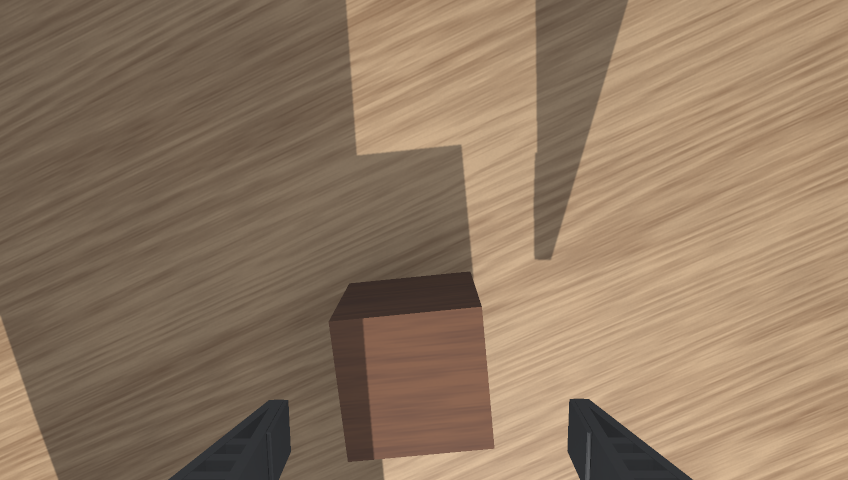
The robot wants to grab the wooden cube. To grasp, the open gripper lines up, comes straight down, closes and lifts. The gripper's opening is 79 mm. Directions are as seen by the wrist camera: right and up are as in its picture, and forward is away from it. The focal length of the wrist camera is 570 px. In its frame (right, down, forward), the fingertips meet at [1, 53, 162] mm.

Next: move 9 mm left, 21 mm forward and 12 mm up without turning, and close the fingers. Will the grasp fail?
No.
